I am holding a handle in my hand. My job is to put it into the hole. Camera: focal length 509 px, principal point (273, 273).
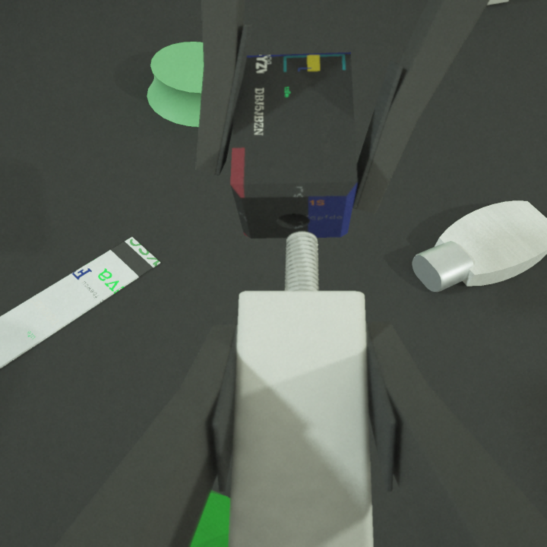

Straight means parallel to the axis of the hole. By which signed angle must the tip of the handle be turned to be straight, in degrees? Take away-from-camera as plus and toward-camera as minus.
-15°
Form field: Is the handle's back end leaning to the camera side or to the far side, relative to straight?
The back end leans 15° to the camera side.
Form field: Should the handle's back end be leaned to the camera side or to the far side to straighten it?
The back end should be leaned 15° to the far side.
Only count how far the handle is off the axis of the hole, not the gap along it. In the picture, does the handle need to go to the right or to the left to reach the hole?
It needs to go to the left.
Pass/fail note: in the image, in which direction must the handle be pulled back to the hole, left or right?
Left
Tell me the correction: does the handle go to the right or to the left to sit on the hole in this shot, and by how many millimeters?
To the left, 2 millimeters
